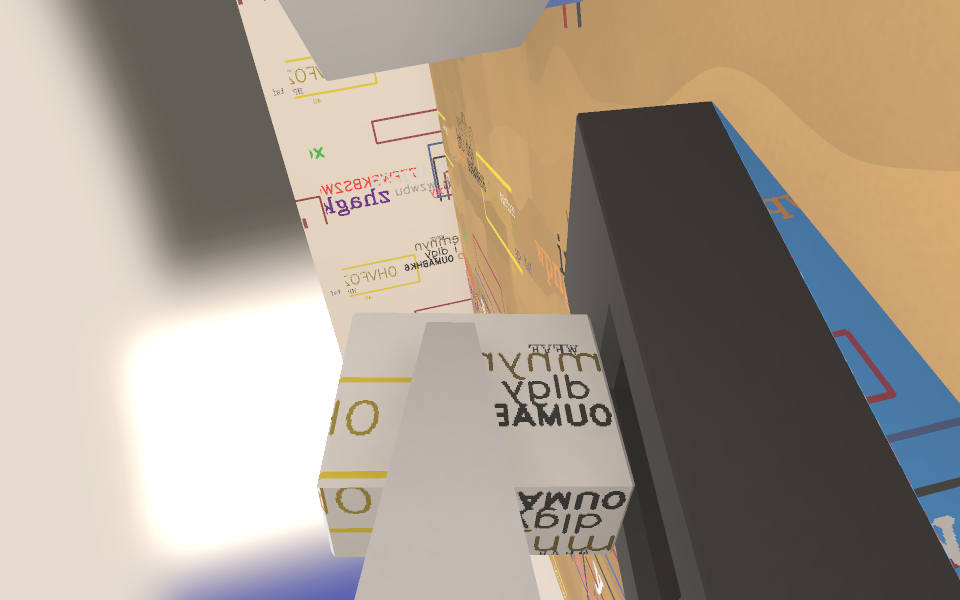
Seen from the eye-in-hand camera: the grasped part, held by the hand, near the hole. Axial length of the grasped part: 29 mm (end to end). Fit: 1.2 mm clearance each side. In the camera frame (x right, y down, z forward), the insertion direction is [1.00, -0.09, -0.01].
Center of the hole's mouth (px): (627, 465)
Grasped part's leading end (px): (600, 424)
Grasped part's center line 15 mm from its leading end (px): (469, 424)
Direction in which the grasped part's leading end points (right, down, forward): [1.00, 0.01, 0.05]
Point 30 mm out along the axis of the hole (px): (352, 488)
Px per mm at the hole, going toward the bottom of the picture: 9.6
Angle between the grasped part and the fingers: 90°
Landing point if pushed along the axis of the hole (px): (617, 422)

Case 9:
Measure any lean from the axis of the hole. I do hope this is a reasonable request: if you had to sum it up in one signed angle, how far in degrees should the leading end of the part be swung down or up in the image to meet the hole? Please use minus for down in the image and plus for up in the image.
+4°

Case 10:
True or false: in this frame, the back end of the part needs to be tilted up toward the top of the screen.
False

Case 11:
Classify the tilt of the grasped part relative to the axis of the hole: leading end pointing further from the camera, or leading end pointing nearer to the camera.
Further

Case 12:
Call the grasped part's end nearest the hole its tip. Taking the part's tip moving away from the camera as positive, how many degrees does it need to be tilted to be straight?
-5°

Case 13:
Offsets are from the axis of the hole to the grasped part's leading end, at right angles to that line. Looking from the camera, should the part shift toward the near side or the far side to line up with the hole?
Near side

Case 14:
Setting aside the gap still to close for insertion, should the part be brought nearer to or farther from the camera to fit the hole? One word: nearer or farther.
nearer

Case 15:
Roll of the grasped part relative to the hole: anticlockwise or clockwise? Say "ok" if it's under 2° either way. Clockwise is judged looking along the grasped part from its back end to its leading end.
Anticlockwise

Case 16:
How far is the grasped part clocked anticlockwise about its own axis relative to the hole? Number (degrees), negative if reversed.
+13
